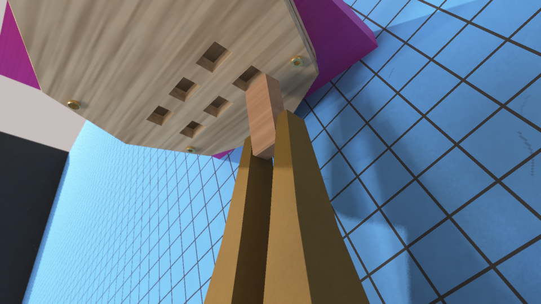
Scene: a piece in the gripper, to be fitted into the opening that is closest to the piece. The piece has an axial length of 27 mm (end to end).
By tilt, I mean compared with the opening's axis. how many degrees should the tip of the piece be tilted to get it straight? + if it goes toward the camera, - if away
-2.3°
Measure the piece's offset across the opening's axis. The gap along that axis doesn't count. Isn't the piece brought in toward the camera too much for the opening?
Yes
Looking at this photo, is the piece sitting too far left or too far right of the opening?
It's sitting too far right.
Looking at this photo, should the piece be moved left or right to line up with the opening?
It should be moved left.
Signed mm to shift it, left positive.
4.5 mm
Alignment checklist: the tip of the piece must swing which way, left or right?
right
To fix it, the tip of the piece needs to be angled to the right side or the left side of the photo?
It needs to be angled to the right side.
